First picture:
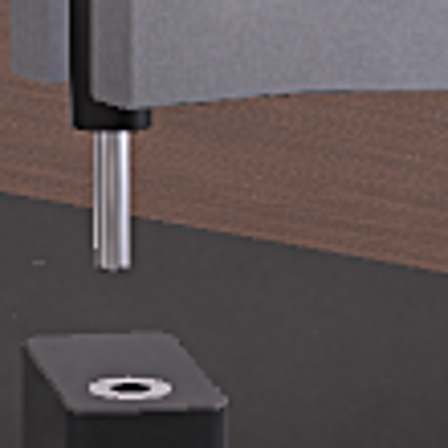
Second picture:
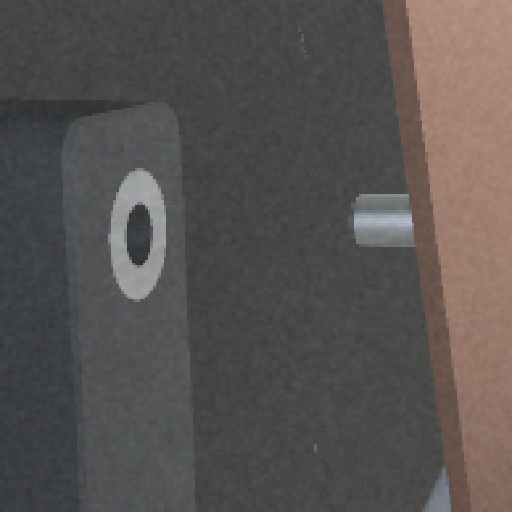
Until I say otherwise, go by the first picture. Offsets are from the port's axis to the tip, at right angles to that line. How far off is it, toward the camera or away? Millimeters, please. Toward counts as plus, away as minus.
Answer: +1.4 mm
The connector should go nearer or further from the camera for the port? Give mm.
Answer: Further, 1.4 mm.
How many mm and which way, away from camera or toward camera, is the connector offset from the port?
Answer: 1.4 mm toward the camera.
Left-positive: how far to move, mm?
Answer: -2.5 mm
